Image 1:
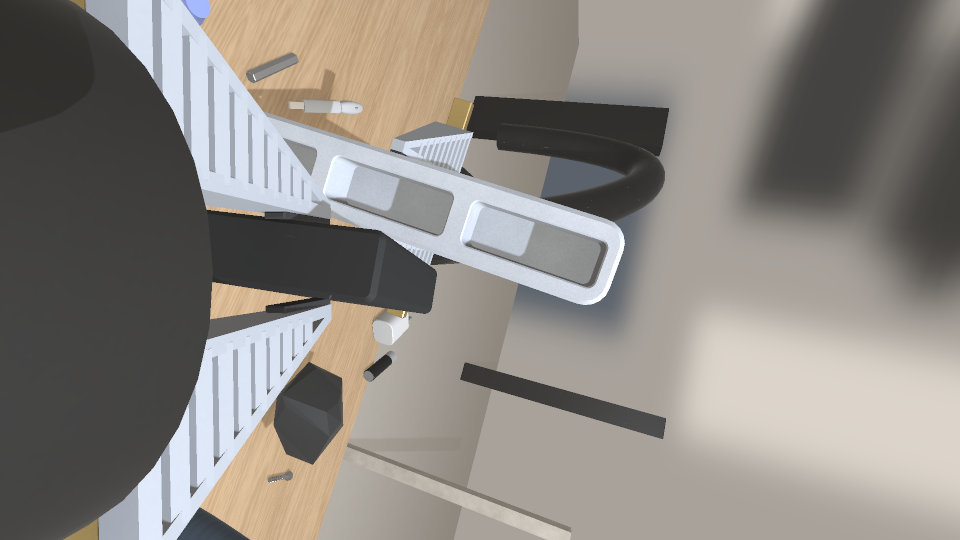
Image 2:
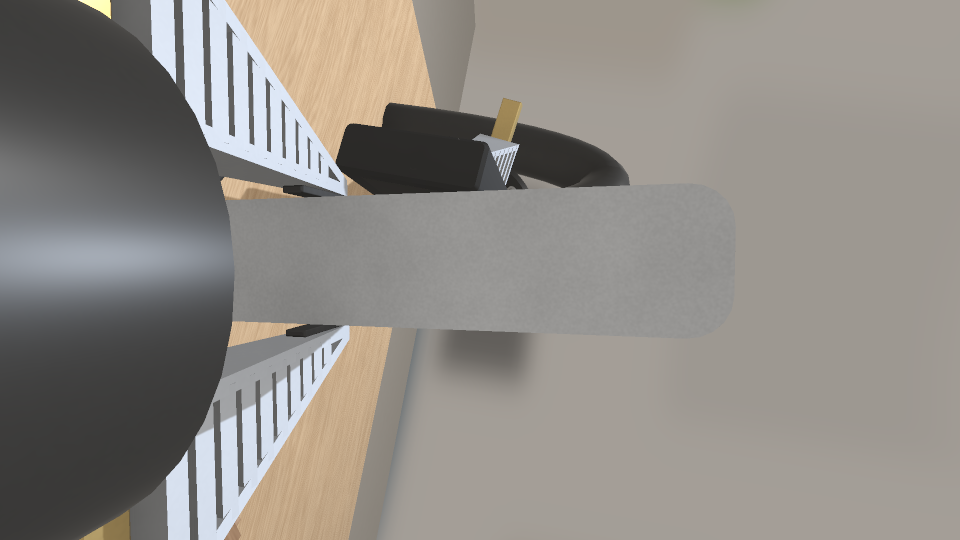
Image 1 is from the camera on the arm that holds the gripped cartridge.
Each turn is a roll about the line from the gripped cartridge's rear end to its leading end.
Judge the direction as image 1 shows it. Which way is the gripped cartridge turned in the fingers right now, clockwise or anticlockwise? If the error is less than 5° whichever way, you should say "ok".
clockwise

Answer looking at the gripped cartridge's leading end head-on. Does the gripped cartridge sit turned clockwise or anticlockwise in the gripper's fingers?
anticlockwise
